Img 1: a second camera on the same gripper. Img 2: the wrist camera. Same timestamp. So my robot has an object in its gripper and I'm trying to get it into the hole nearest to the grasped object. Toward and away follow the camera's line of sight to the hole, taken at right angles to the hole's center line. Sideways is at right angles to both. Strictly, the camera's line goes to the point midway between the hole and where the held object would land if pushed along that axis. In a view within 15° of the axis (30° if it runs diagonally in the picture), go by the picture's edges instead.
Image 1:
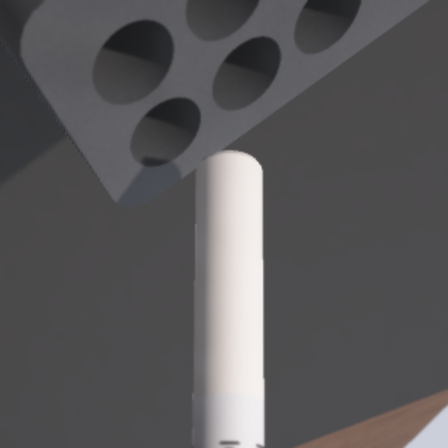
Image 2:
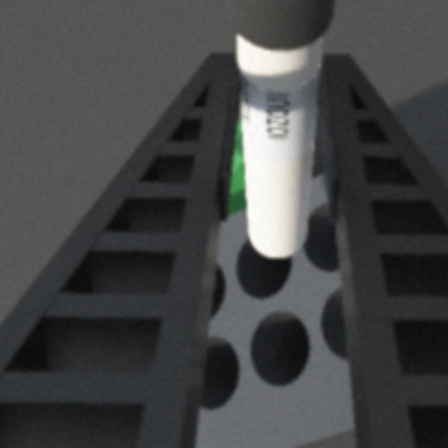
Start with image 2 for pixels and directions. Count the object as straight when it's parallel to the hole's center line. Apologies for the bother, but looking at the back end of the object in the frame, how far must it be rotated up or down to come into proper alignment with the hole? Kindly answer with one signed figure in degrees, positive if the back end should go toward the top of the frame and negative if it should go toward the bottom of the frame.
-21°

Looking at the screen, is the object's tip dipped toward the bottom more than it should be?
Yes

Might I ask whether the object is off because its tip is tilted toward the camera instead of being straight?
No

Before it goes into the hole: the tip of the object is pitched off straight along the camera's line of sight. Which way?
Away from the lens

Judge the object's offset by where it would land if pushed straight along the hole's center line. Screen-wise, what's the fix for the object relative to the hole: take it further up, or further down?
Take it further up on the screen.

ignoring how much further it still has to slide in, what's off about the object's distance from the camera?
it's too far

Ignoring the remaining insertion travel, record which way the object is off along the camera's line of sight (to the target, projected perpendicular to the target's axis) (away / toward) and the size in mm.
Away, 5.1 mm
